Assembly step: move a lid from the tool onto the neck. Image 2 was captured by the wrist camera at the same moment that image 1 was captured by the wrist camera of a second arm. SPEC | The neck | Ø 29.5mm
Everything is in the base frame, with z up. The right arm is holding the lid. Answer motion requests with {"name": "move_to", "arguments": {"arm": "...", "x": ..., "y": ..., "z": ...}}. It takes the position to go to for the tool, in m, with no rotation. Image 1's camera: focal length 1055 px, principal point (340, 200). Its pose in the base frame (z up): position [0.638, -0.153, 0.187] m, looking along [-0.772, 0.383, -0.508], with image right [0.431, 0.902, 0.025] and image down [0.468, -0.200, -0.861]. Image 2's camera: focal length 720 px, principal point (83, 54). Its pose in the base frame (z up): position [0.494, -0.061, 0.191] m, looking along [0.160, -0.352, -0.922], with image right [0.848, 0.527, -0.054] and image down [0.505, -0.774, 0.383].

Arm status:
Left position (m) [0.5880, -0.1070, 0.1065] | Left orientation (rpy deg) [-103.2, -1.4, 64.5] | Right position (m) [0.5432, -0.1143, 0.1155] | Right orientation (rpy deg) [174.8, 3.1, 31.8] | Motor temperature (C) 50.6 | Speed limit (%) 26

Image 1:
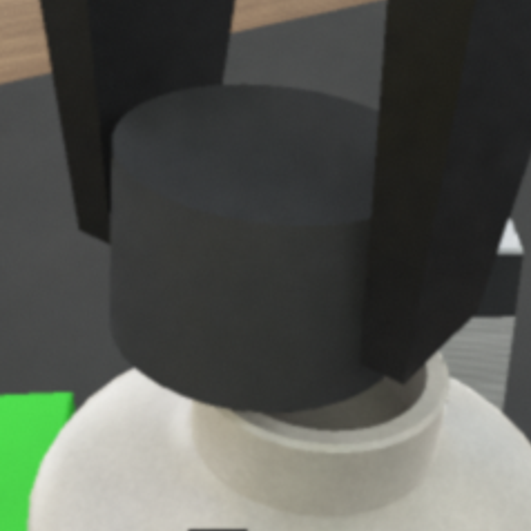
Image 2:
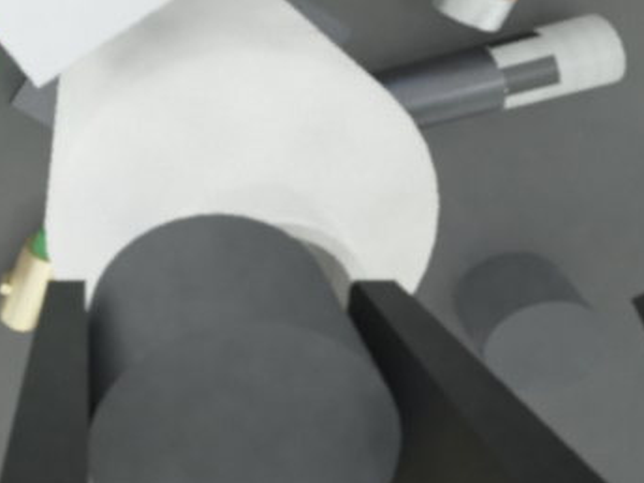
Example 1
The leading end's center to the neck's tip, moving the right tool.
{"name": "move_to", "arguments": {"arm": "right", "x": 0.5507, "y": -0.1093, "z": 0.1132}}
